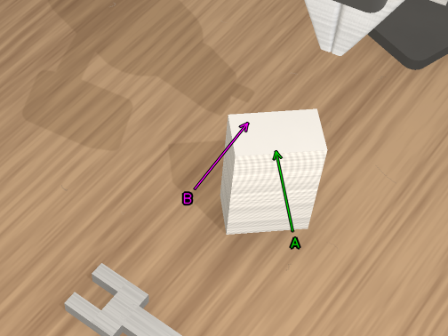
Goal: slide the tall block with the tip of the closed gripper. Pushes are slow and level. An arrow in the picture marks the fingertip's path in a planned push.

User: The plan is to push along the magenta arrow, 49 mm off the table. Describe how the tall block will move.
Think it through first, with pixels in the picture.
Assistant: The push goes from (194, 188) to (247, 123).
In the picture, it goes mostly up.
The center of mass is at (269, 174). Projected to the push's height, it's at (271, 166).
The push's line passes left of the center of mass.
Pushing up, left of the center of mass, turns it clockwise.
Answer: It slides, and turns clockwise by about 60° (seen from above).
